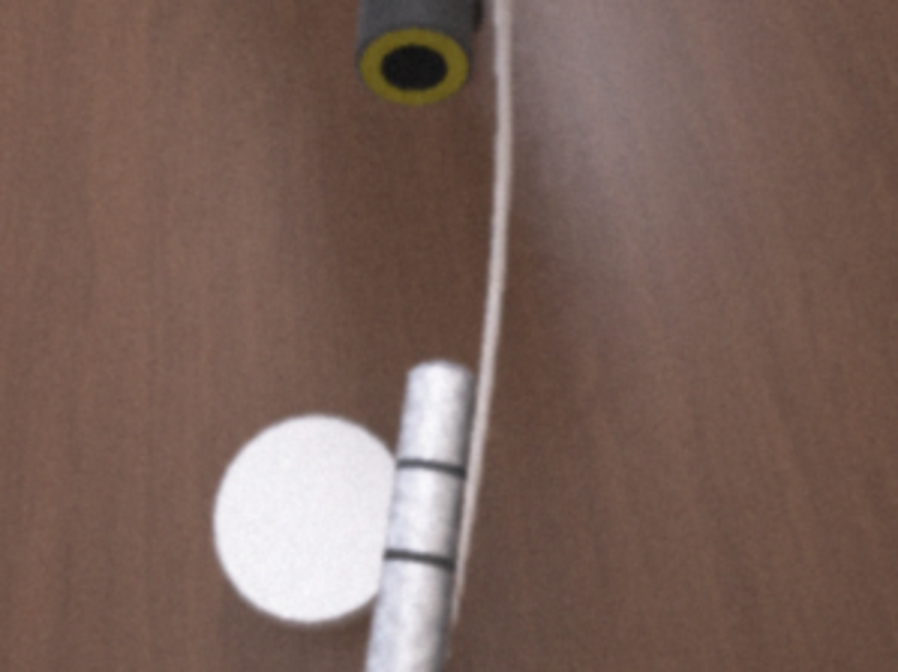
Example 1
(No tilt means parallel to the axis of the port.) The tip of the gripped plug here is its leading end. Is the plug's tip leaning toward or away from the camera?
It's leaning toward the camera.
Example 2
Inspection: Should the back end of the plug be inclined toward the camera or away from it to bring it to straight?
The back end should be inclined 5° toward the camera.
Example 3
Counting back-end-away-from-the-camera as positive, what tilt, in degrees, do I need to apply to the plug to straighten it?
-5 degrees
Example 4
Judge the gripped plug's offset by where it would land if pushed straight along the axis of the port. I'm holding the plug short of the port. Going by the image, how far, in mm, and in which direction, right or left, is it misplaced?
3.7 mm, right
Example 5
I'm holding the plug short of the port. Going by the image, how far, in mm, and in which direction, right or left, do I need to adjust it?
3.7 mm, left
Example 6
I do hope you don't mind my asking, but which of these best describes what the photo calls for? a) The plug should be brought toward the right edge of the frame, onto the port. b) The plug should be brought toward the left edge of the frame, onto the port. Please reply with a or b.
b
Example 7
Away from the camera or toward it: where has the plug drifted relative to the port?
Away from it
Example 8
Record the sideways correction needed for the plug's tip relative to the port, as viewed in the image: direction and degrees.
Left, 6°
